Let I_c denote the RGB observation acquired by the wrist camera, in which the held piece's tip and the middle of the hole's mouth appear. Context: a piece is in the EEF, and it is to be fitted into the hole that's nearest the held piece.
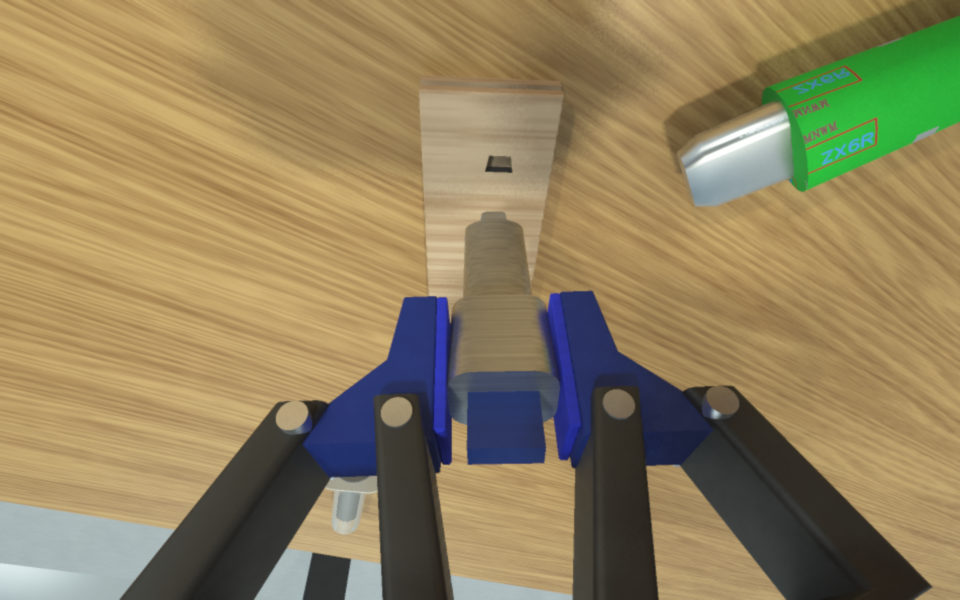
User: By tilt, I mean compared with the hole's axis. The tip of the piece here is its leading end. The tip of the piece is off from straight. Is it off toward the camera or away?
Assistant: away

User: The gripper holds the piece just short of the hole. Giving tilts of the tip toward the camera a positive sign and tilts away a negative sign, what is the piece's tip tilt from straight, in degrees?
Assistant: -7°

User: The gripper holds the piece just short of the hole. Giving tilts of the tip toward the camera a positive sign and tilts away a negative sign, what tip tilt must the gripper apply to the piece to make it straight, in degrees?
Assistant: +7°

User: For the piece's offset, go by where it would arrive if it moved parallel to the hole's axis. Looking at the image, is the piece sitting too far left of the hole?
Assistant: Yes

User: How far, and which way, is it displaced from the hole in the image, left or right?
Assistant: 2.4 mm left
